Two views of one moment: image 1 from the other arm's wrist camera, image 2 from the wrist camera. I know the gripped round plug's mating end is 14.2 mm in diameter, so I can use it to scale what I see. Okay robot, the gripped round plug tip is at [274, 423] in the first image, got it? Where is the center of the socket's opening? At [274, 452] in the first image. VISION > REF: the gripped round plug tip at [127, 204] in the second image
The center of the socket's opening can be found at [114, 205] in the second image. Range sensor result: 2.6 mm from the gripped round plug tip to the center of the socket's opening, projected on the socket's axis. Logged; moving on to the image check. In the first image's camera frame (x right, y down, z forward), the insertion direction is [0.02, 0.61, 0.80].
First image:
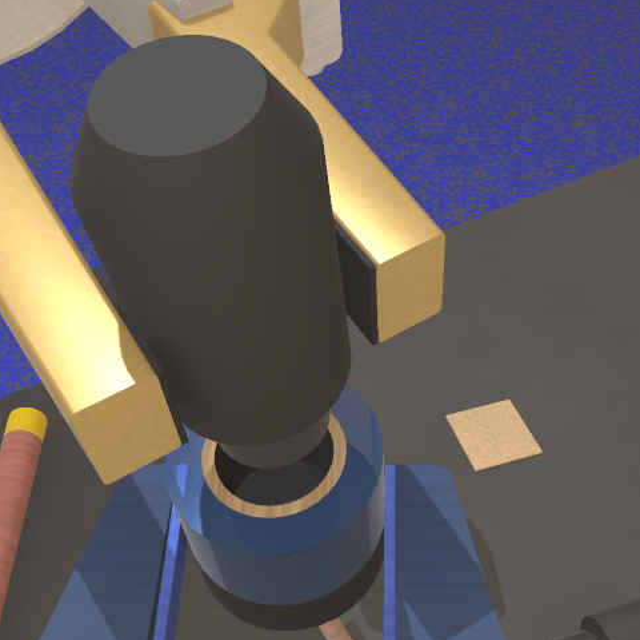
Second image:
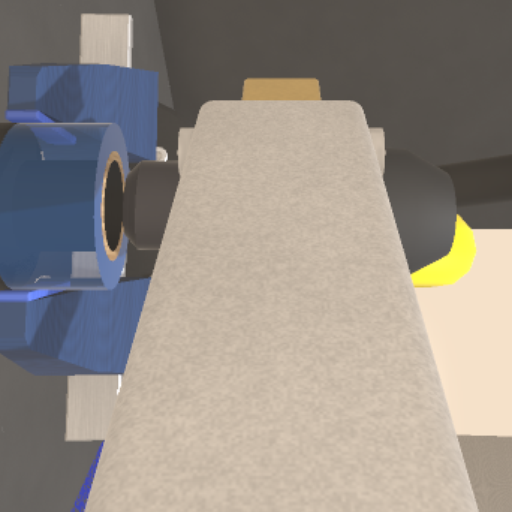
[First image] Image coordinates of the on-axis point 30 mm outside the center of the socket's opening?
[239, 290]

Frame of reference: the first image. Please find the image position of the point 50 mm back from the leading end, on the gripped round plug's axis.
[180, 102]

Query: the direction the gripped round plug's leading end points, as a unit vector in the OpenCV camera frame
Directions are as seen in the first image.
[0.05, 0.55, 0.83]

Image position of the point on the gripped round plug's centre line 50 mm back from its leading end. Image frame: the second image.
[438, 213]

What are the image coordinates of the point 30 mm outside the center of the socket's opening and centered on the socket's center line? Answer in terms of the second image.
[299, 205]

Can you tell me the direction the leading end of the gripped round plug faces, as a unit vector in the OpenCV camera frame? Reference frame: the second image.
[-1.00, -0.04, -0.06]

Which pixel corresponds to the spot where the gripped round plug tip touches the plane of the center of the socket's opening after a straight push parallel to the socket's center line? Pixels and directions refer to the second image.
[110, 204]

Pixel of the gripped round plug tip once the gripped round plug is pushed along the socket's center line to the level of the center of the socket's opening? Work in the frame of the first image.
[276, 435]

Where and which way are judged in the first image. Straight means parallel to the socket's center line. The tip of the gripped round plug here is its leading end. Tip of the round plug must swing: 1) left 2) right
1

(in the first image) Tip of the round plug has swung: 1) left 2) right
2

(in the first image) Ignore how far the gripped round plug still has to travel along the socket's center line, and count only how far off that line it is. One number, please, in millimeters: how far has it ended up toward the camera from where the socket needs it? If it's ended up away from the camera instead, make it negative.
-2.4 mm

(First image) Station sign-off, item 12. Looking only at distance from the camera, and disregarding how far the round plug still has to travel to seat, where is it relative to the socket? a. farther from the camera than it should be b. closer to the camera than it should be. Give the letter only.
a

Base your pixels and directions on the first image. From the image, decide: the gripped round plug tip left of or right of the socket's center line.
right

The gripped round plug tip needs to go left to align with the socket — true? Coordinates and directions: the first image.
yes

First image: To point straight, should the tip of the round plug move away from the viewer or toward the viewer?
toward

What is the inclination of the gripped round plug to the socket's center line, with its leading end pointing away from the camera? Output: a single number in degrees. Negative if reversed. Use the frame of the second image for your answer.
-4

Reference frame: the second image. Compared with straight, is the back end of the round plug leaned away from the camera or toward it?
Away from the camera
